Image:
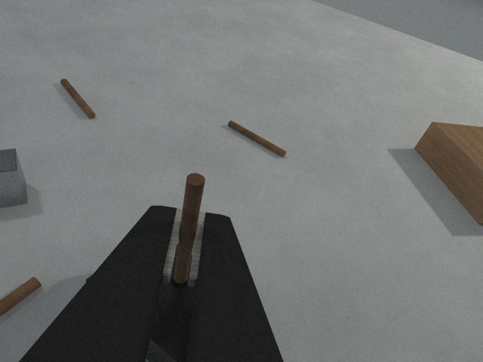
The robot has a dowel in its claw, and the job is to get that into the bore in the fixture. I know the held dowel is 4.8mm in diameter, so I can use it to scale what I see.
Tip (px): [180, 277]
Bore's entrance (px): [179, 281]
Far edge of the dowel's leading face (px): [181, 271]
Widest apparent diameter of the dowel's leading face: 14 px
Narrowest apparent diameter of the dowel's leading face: 12 px
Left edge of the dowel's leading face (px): [173, 276]
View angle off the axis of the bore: 31°
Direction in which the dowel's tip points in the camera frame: [-0.20, 0.73, 0.66]
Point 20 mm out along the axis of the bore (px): [184, 248]
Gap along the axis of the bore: 4.3 mm
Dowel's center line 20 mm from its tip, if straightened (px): [186, 242]
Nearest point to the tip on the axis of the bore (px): [180, 274]
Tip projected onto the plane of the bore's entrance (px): [179, 283]
